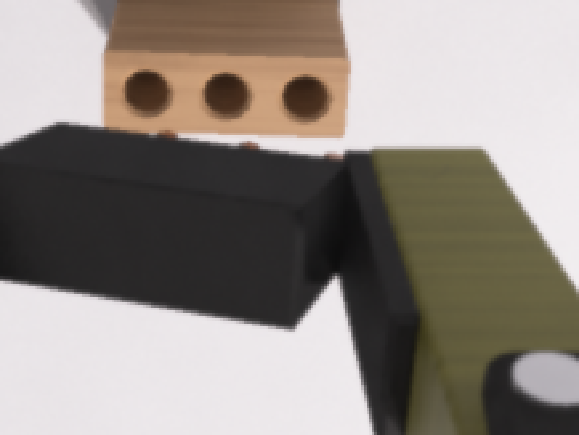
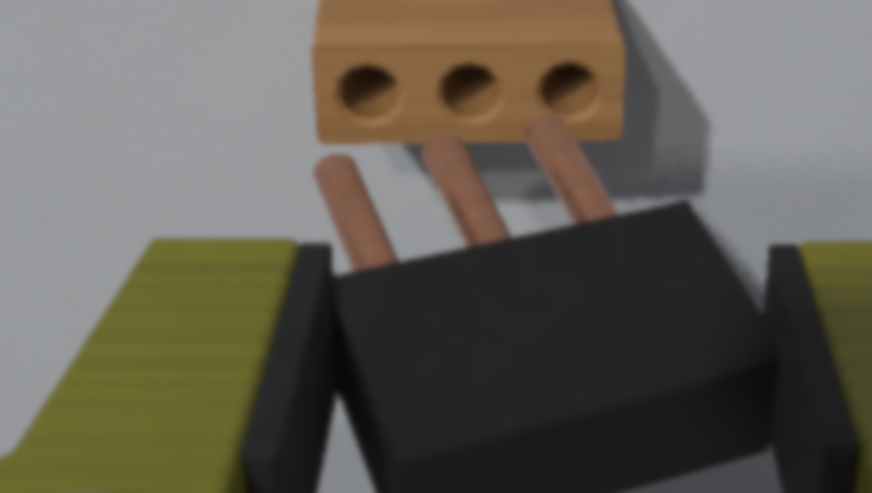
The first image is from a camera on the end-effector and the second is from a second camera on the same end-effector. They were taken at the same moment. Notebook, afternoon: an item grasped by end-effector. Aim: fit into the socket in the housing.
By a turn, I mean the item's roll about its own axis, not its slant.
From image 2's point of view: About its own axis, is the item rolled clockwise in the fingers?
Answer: yes
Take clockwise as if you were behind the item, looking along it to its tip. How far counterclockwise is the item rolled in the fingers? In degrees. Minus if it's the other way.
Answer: -3
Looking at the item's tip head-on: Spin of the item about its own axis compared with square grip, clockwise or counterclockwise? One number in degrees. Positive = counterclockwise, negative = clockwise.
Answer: 3
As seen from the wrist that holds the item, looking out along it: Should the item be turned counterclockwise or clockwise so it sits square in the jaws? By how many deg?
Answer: counterclockwise, 3 degrees
